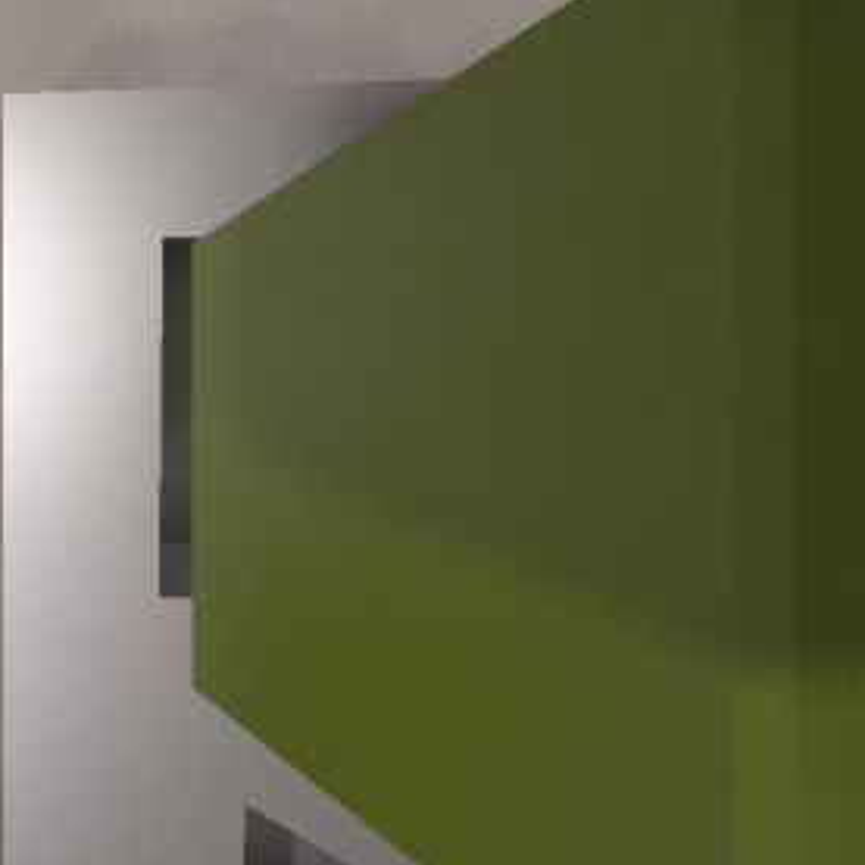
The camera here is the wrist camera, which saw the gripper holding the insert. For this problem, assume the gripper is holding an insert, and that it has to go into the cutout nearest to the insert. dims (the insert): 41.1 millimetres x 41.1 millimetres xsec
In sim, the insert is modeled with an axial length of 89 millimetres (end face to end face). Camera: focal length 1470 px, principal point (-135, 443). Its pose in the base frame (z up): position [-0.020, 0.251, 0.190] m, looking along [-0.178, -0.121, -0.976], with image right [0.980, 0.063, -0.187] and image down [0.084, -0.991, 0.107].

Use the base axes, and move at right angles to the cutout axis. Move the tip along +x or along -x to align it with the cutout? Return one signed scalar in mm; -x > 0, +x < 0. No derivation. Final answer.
0.0
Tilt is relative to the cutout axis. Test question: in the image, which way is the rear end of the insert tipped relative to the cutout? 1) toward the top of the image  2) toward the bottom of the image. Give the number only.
1
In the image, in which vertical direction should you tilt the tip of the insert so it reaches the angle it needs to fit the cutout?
Up
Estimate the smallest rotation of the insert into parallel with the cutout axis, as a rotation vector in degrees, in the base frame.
[7, -10, 0]
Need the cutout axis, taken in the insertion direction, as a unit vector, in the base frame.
[0.00, 0.00, -1.00]
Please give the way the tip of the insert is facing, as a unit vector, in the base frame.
[-0.17, -0.12, -0.98]
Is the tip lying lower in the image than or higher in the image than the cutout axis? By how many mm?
Lower, 0.2 mm
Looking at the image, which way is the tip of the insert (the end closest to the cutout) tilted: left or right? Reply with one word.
left
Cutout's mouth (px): (349, 421)
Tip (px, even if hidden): (411, 465)
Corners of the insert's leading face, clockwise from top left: (202, 257), (619, 257), (619, 673), (202, 673)
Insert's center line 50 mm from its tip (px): (716, 478)
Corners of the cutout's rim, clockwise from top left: (162, 237), (554, 231), (539, 608), (158, 597)
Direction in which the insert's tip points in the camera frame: [0.01, 0.00, 1.00]
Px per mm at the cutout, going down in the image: 8.2
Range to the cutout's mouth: 18.8 cm
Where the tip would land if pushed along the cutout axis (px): (348, 422)
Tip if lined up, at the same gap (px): (411, 463)
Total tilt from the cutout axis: 11.9°
